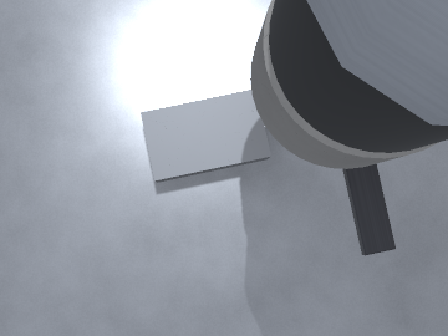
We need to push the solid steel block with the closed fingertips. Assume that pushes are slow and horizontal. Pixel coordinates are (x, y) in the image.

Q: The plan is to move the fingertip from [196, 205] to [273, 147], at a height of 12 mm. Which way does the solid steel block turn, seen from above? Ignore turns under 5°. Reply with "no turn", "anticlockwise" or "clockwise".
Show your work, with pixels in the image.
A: In the image, it goes mostly right.
The center of mass is at [205, 136].
The push's line passes below the center of mass.
Pushing right, below the center of mass, turns it counterclockwise.
Answer: anticlockwise
